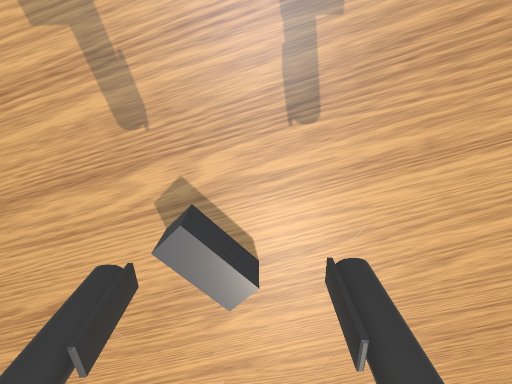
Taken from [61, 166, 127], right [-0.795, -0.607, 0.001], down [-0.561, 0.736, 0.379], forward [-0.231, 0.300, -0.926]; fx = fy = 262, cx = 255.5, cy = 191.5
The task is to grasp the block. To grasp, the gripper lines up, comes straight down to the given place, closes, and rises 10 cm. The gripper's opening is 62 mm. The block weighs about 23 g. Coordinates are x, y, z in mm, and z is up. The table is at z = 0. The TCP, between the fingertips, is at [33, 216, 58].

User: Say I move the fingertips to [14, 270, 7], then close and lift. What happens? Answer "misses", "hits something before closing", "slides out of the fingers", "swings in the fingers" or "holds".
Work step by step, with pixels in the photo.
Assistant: Open fingertips: [159, 291] and [265, 288]
Their height above the table: 7 mm
Way in: clear.
The fingers overlap it by 16 mm from their tips.
They meet a corner or a slope.
That's too steep for friction to hold.
Answer: slides out of the fingers

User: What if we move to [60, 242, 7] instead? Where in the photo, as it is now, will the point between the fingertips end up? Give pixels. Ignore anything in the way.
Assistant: [168, 211]

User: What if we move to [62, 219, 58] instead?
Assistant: [148, 229]

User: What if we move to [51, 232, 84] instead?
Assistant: [118, 350]

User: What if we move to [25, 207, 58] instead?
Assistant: [267, 266]
